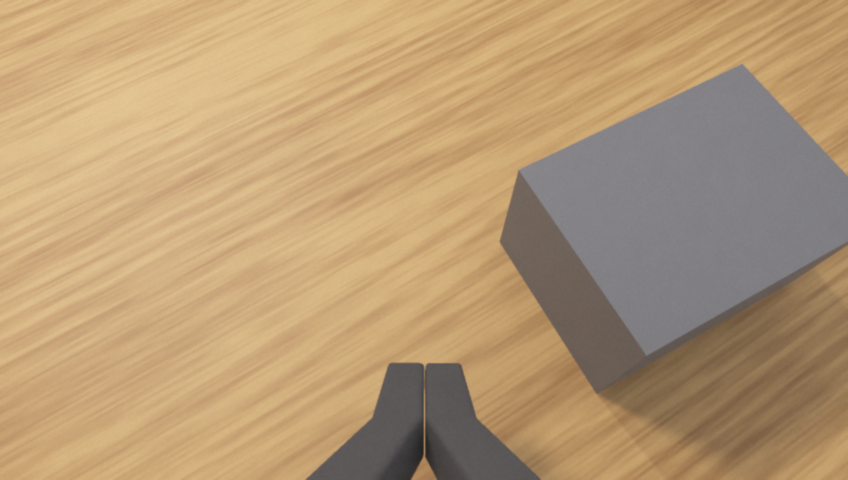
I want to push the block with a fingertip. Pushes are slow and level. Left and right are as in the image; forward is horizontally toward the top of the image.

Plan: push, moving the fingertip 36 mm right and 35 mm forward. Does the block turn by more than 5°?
Yes.

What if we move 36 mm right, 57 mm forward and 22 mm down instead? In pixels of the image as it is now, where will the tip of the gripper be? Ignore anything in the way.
(546, 207)

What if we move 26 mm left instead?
(310, 383)

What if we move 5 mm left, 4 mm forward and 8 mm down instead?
(402, 373)
